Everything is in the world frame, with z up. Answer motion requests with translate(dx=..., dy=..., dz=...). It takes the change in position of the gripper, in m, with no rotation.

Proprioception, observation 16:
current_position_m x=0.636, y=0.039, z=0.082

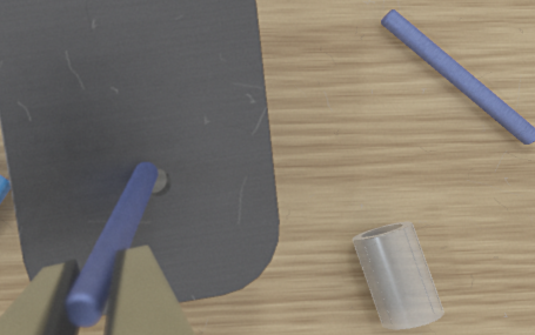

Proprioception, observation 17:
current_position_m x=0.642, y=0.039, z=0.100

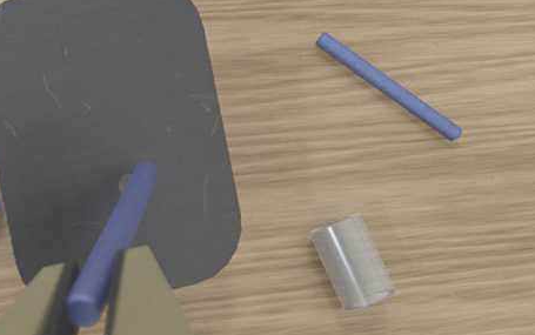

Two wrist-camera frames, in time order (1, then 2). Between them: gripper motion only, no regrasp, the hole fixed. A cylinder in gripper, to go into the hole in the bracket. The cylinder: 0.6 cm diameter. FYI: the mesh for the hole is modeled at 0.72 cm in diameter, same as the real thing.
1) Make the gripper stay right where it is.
translate(dx=0.000, dy=0.000, dz=0.000)
